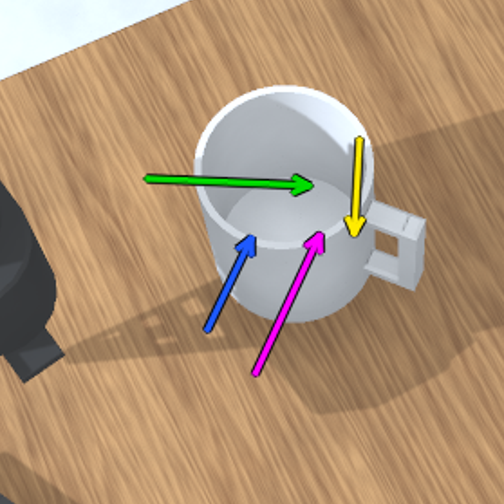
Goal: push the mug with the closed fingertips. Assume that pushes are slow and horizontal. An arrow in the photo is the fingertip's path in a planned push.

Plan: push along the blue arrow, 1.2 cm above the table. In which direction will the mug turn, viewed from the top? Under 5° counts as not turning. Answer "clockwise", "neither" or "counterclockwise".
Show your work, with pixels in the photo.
The push goes from (207, 329) to (251, 238).
In the photo, it goes mostly up.
The center of mass is at (301, 218). Projected to the push's height, it's at (304, 242).
The push's line passes left of the center of mass.
Pushing up, left of the center of mass, turns it clockwise.
Answer: clockwise
